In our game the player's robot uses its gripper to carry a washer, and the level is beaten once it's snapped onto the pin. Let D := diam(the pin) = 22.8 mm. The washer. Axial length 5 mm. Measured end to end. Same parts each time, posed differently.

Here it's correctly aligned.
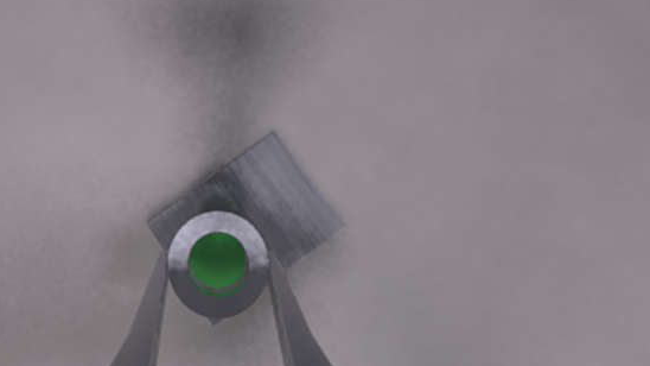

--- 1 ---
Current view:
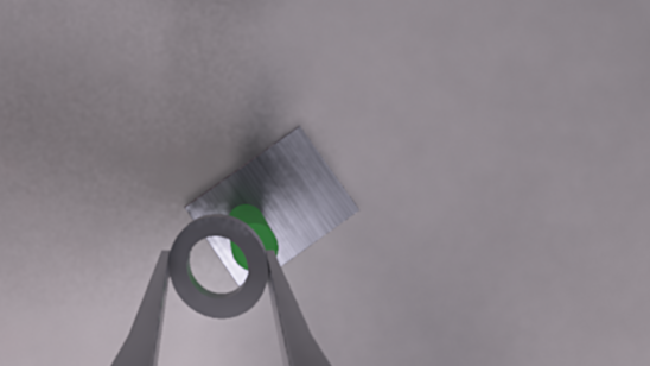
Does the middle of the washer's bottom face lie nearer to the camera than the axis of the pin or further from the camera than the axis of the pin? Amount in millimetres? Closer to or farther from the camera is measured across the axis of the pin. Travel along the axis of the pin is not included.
Nearer, 8.6 mm
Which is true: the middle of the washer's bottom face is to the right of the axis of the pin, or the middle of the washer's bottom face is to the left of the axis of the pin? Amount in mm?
Left, 16.4 mm
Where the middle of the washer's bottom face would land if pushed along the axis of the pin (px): (217, 237)

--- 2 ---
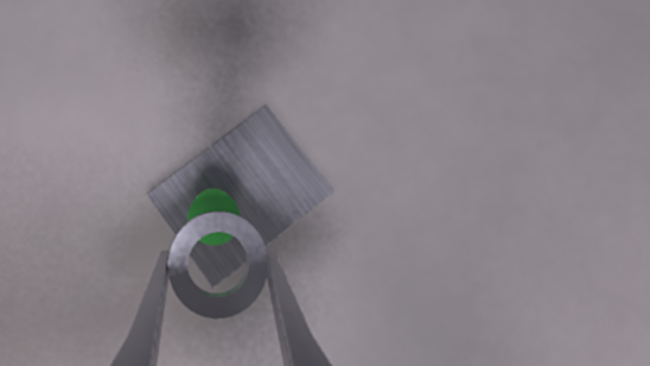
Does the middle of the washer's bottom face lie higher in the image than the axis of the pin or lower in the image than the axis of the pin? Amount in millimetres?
Lower, 14.7 mm
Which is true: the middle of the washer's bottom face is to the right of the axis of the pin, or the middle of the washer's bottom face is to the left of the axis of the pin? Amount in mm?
Right, 1.0 mm
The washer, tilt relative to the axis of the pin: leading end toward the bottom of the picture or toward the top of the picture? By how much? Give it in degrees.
0°
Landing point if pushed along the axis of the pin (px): (216, 253)

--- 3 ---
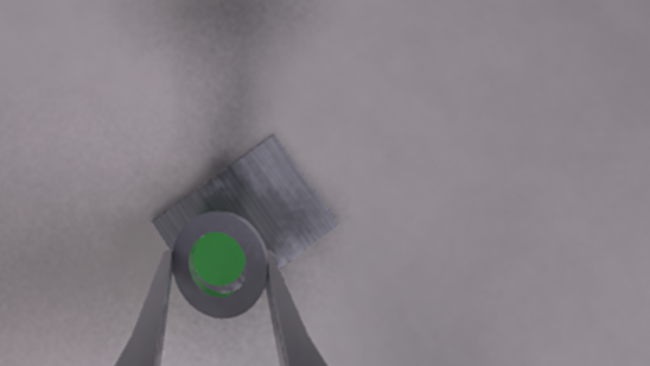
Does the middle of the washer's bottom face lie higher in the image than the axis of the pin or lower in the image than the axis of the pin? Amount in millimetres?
Higher, 2.8 mm
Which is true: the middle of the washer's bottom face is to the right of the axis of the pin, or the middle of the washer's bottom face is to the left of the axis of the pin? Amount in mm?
Right, 0.3 mm
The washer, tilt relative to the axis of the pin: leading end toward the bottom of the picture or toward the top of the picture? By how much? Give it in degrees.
Down, 1°
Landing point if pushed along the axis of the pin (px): (219, 251)

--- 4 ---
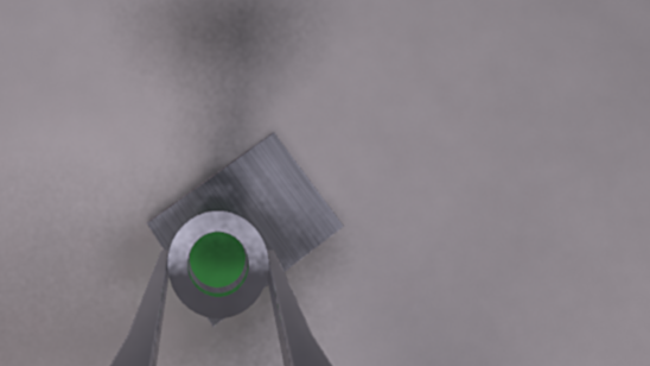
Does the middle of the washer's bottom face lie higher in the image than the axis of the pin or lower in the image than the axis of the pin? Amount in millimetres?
0.0 mm
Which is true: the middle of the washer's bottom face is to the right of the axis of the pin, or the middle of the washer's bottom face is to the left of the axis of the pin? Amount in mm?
0.0 mm
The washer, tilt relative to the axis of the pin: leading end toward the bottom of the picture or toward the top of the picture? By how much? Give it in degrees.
0°
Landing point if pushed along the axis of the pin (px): (217, 257)
